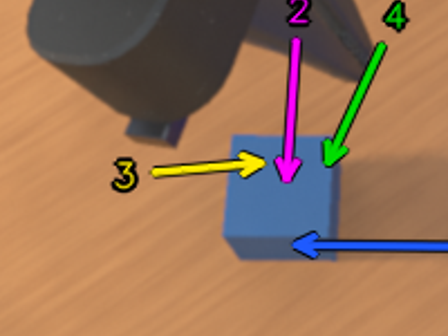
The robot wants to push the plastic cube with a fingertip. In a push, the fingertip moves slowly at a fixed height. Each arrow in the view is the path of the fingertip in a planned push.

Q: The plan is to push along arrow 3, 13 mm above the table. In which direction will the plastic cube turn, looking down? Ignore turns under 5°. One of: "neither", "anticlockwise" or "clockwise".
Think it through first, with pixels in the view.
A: The push goes from (154, 172) to (260, 162).
In the view, it goes mostly right.
The center of mass is at (285, 199).
The push's line passes above the center of mass.
Pushing right, above the center of mass, turns it clockwise.
Answer: clockwise
